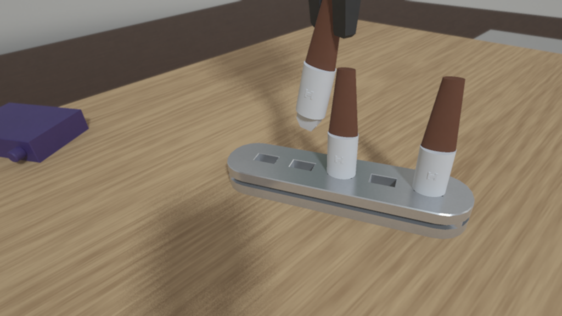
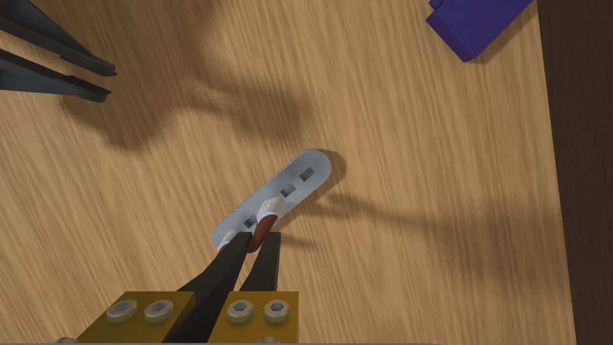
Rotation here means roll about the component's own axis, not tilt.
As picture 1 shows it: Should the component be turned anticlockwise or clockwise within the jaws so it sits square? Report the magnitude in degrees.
32° clockwise
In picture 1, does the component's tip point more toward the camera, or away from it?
away
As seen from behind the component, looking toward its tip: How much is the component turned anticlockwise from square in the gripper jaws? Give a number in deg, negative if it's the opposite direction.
32
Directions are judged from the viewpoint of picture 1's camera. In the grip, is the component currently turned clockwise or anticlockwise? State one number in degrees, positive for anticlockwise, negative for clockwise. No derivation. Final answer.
32
